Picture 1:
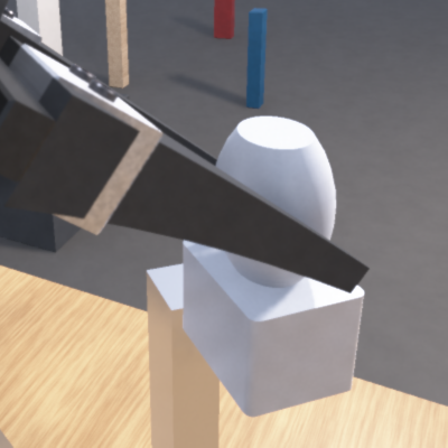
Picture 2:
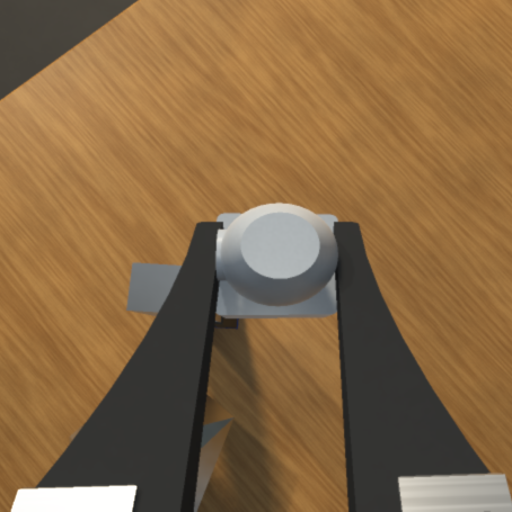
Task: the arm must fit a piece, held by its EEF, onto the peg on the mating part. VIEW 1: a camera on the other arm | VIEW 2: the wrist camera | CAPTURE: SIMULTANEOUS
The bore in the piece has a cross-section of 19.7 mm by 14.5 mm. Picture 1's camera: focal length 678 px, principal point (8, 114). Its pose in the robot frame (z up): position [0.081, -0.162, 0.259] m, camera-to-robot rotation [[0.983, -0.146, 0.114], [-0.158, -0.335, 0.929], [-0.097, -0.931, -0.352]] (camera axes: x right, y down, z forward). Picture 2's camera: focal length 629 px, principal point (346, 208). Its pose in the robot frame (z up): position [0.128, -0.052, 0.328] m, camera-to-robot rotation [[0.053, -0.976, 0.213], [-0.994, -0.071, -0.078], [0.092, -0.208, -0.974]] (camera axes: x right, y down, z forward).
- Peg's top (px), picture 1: (182, 285)
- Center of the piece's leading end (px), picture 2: (276, 273)
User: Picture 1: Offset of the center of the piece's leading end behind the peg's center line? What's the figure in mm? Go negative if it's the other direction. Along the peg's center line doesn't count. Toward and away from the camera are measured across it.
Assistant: -25
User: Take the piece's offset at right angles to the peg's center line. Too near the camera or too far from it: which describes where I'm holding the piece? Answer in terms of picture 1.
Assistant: Too near the camera.
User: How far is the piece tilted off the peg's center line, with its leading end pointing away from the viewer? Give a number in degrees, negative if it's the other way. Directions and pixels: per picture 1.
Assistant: 2
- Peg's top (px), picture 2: (163, 288)
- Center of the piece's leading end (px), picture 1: (261, 355)
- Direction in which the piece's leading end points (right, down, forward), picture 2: [-0.12, 0.20, 0.97]
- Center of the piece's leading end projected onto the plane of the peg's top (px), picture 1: (261, 358)
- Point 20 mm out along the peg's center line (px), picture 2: (147, 281)
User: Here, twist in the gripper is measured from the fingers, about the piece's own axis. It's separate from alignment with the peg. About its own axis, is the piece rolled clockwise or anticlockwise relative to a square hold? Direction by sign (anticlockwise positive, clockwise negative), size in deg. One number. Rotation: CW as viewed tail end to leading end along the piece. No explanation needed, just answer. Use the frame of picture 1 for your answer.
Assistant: 0
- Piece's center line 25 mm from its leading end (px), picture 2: (277, 263)
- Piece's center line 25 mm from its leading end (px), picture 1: (266, 263)
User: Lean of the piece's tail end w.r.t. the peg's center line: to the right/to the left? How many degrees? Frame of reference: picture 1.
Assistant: 1° right
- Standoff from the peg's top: 1 mm
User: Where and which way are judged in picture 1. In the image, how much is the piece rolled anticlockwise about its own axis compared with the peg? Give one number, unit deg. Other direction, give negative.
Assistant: 4
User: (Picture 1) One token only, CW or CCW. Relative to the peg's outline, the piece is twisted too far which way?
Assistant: CCW
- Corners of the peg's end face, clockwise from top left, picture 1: (146, 270), (191, 262), (221, 301), (171, 310)
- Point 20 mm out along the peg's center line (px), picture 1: (181, 219)
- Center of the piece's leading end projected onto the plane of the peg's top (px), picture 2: (276, 273)
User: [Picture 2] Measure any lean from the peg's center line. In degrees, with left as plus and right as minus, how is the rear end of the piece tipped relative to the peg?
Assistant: -2°
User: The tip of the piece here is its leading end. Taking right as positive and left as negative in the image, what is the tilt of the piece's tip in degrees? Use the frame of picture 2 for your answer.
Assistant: -2°
